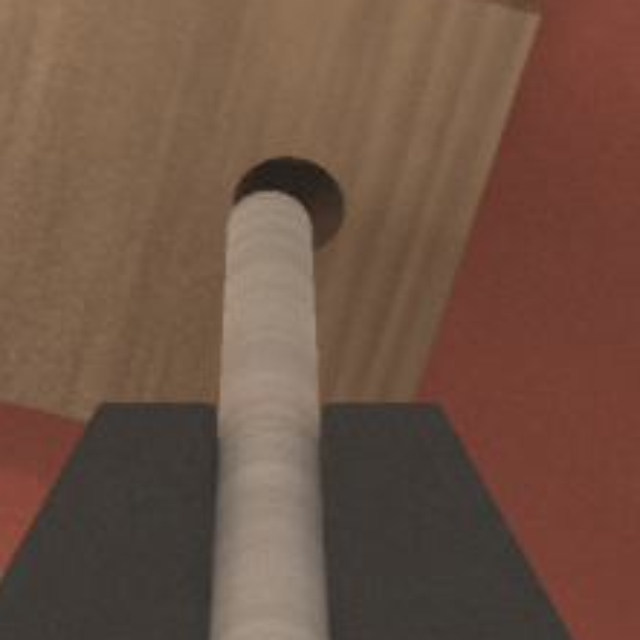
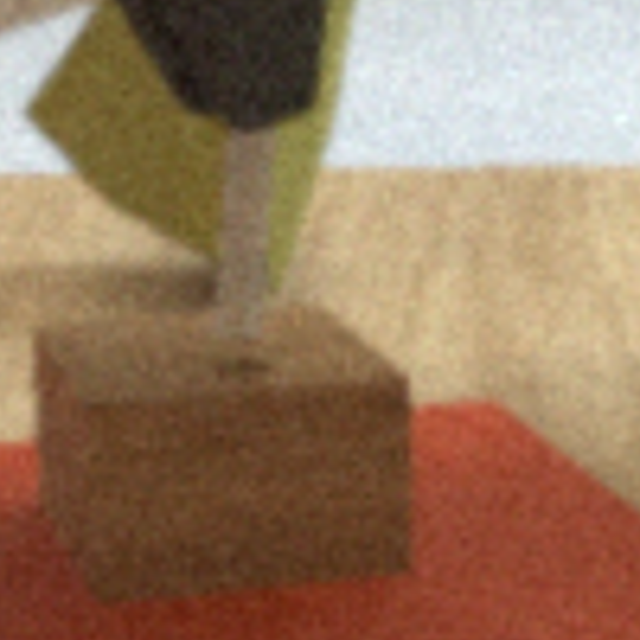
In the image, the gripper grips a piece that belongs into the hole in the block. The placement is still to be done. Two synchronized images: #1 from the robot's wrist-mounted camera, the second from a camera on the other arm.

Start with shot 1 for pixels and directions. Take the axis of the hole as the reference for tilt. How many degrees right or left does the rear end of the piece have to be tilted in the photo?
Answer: 3° left.

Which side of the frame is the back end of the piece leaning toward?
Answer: Right

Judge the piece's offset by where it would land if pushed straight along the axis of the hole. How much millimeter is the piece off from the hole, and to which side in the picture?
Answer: 1 mm to the left

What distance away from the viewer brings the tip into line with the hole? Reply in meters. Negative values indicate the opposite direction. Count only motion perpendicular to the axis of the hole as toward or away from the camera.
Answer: 0.000

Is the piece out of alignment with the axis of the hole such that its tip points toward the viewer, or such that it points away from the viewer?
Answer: away

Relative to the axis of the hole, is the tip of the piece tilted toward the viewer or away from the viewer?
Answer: away
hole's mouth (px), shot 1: (288, 206)
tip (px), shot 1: (269, 227)
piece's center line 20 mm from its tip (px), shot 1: (269, 387)
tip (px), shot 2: (237, 337)
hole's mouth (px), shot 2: (240, 367)
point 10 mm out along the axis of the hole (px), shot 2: (237, 279)
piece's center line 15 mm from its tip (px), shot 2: (247, 206)
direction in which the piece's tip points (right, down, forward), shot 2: [-0.07, 0.94, 0.34]
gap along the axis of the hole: 0.003 m
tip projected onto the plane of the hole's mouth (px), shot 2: (238, 365)
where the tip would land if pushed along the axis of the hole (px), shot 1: (272, 202)

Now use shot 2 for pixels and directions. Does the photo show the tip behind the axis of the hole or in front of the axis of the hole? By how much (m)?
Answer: behind, 0.001 m
